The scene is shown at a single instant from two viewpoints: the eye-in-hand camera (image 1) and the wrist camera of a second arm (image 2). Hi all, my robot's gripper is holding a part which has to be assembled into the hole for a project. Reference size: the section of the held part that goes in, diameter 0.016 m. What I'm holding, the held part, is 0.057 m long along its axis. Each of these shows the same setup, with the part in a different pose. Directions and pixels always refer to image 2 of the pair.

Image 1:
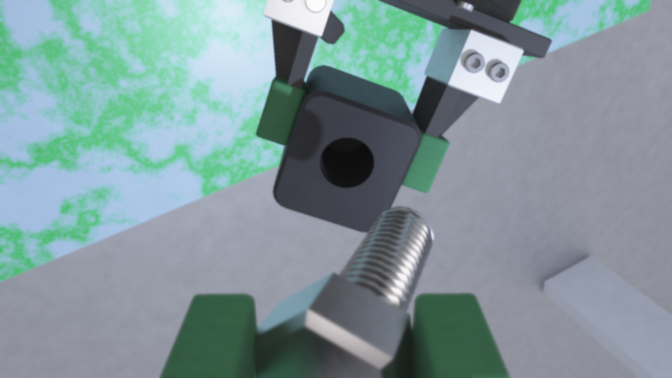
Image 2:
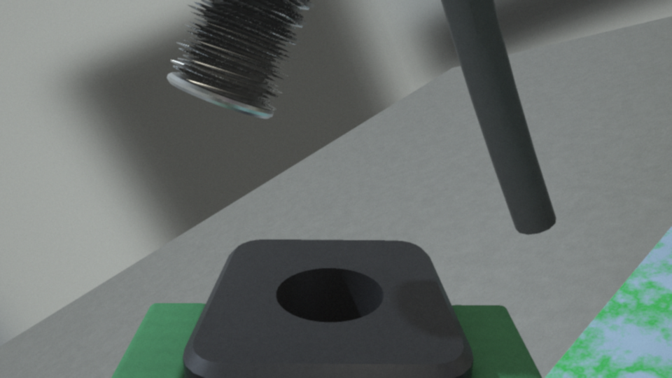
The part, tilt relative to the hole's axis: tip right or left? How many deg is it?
left, 21°
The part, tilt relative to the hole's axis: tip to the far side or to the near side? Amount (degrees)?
near side, 3°
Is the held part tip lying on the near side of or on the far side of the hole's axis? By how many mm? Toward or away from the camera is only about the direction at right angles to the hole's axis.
far side, 3.9 mm
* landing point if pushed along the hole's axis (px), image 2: (231, 285)

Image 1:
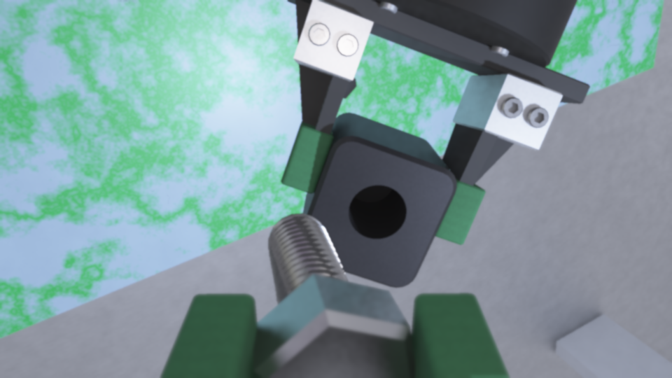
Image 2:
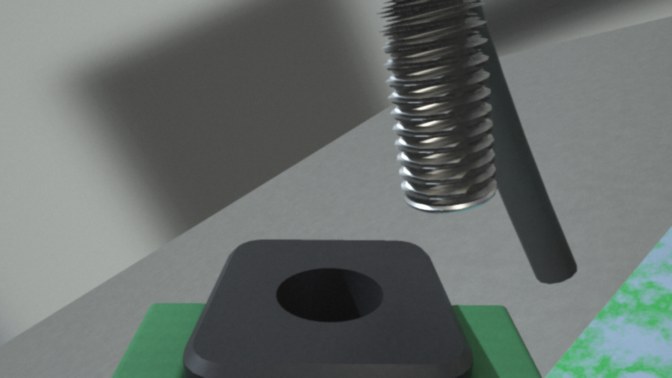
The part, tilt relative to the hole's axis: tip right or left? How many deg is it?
right, 10°
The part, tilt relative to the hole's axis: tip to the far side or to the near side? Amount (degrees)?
far side, 6°
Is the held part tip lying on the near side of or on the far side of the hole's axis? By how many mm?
far side, 12.7 mm
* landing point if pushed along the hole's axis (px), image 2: (443, 264)

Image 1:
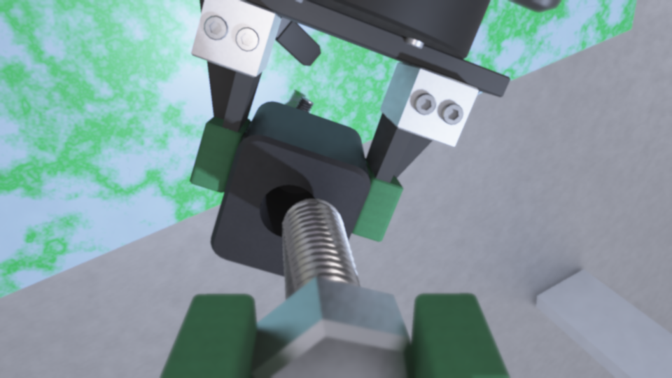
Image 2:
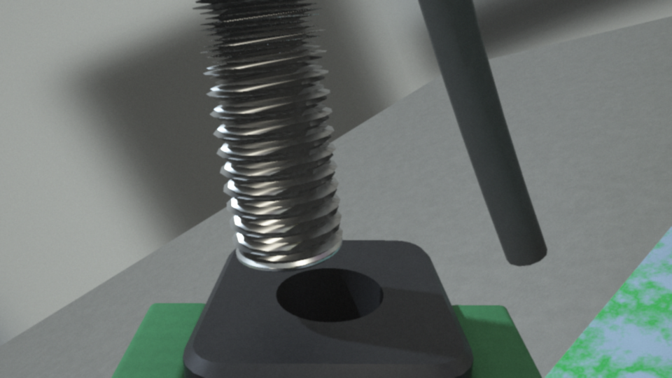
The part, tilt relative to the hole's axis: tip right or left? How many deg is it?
right, 6°
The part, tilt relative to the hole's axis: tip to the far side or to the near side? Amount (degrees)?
far side, 1°
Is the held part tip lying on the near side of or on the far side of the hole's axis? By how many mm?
near side, 2.9 mm
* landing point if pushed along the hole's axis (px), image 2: (291, 302)

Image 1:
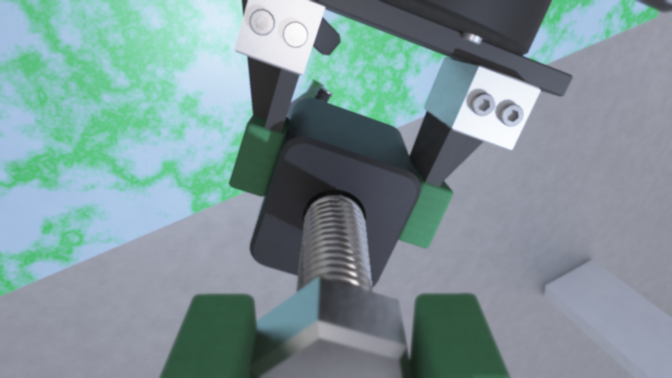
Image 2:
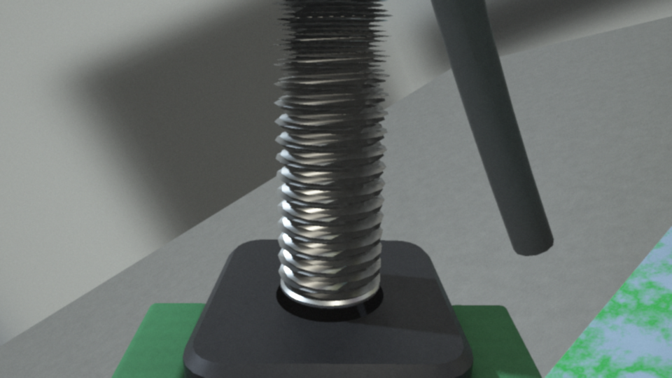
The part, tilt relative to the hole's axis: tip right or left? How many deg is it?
0°
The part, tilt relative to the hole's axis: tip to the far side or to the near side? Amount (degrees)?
0°
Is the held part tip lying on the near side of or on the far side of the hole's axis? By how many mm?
0.0 mm
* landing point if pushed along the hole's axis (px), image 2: (329, 292)

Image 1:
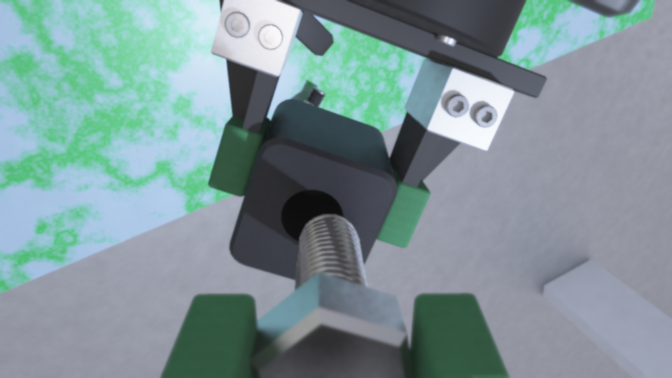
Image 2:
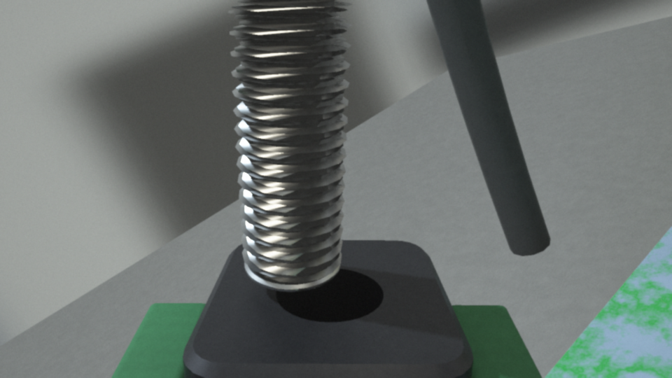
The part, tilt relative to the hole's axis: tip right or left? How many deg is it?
left, 1°
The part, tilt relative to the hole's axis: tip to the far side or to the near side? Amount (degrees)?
far side, 7°
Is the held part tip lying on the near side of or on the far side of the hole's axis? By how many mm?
far side, 3.5 mm
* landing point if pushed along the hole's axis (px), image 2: (293, 281)

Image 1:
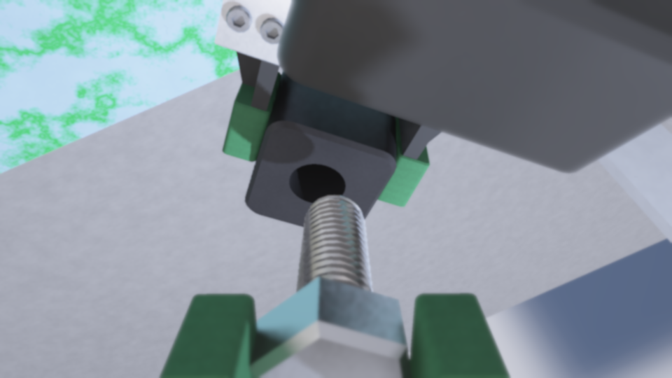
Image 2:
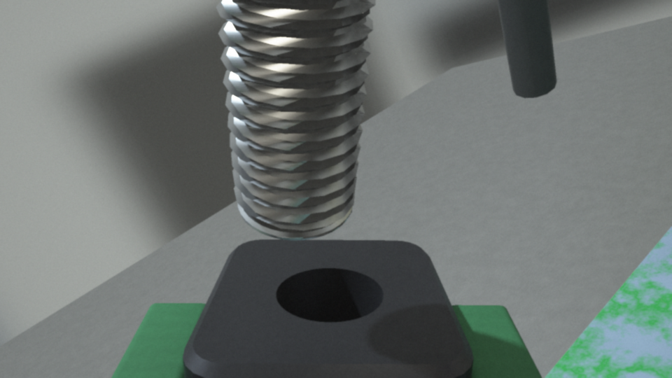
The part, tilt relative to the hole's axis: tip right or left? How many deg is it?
left, 2°
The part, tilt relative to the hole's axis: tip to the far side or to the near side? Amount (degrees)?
far side, 21°
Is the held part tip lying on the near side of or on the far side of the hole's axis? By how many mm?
near side, 6.1 mm
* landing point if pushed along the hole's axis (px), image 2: (297, 313)
